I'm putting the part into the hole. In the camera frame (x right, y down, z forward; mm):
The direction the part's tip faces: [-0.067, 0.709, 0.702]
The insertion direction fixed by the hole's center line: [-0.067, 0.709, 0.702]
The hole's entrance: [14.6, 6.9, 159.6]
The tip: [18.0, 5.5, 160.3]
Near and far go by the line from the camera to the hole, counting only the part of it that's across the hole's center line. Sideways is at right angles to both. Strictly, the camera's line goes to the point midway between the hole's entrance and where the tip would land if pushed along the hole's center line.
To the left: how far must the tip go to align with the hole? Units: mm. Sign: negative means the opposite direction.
+3

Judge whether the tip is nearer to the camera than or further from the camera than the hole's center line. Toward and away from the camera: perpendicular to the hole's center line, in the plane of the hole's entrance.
further

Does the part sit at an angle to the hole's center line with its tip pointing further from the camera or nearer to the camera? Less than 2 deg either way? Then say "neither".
neither
